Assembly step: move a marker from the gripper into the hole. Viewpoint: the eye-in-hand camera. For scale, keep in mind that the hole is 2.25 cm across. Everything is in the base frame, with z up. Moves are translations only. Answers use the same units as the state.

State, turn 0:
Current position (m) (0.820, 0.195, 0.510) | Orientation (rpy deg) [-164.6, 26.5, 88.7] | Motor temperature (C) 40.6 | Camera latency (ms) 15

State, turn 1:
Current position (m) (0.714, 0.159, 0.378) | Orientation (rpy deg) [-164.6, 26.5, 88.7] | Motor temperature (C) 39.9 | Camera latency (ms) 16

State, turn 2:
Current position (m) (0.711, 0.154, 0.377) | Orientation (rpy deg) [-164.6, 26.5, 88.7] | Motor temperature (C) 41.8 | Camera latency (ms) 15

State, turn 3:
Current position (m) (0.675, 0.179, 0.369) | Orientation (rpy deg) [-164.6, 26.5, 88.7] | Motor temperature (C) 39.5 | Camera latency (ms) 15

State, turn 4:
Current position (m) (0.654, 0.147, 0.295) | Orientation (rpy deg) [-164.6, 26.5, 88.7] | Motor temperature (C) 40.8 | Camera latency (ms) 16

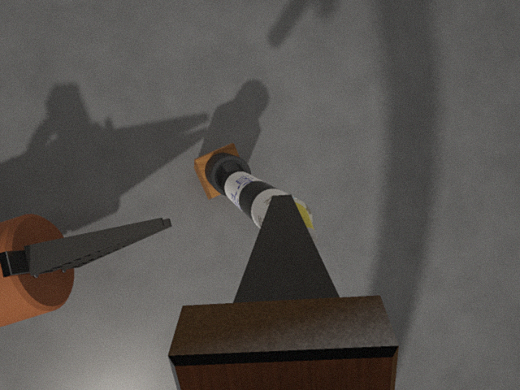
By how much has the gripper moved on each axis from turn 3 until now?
(-0.021, -0.032, -0.074)
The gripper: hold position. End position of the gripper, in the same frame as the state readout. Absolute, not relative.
(0.654, 0.147, 0.295)
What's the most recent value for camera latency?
16 ms
